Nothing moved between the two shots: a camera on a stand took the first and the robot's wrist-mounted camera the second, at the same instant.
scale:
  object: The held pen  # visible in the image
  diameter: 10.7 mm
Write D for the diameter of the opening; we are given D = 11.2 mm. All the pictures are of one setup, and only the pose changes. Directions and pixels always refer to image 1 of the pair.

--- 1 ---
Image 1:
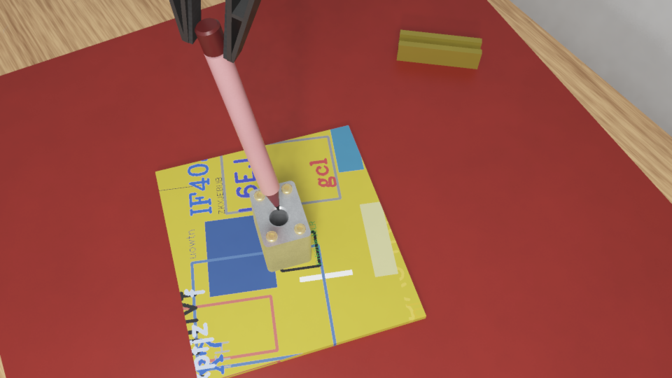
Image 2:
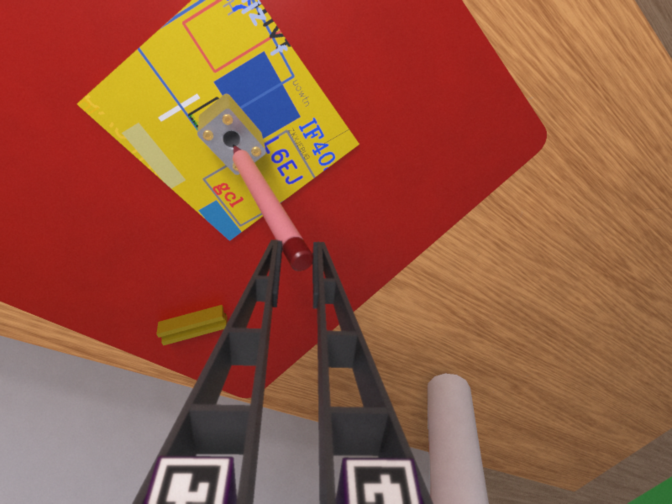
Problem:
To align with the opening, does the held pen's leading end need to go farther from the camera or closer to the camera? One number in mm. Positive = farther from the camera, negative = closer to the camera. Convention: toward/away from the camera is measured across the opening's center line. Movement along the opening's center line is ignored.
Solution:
-2.7

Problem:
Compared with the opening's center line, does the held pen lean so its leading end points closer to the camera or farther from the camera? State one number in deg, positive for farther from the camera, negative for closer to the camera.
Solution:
-6

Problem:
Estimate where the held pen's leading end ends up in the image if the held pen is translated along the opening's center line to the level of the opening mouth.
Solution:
(279, 212)

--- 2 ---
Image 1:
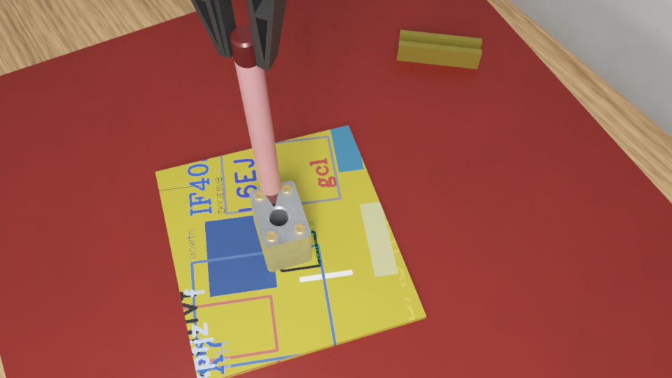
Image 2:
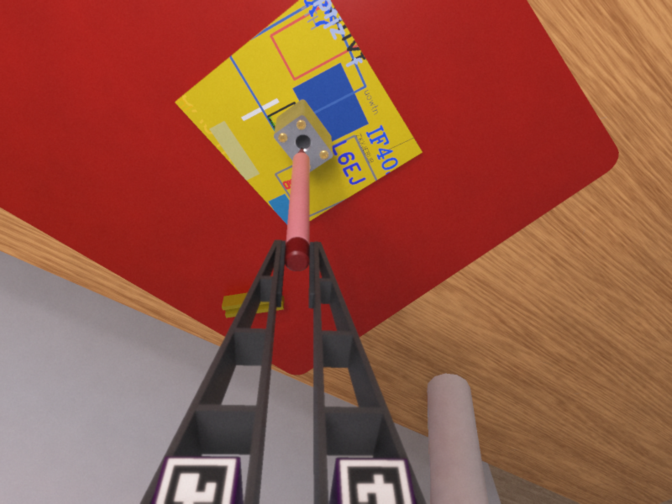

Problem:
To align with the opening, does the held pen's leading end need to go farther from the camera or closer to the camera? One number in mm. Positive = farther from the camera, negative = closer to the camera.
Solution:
4.9

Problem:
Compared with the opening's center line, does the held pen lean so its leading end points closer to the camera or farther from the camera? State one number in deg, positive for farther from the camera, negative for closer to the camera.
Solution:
3

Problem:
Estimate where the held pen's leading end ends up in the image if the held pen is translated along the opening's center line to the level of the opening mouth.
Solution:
(276, 224)

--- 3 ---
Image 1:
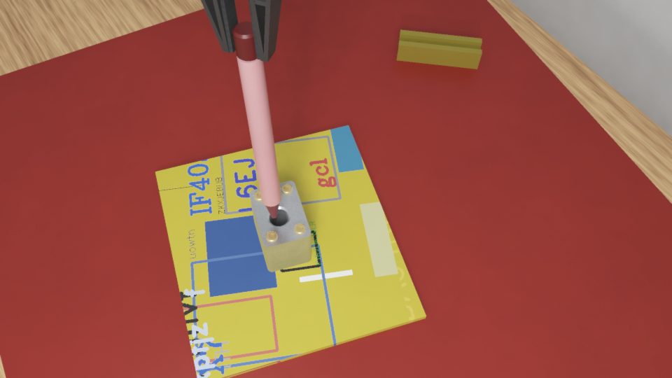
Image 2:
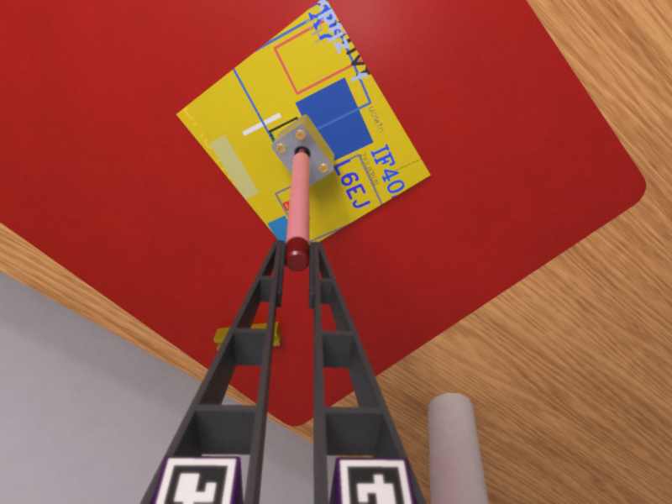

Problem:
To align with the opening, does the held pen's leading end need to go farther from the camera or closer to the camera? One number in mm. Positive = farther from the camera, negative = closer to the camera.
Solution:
4.7

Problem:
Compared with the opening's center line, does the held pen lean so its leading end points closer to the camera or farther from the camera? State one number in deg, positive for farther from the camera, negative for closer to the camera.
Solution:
-7

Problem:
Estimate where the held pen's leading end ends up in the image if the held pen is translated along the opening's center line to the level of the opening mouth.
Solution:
(275, 224)
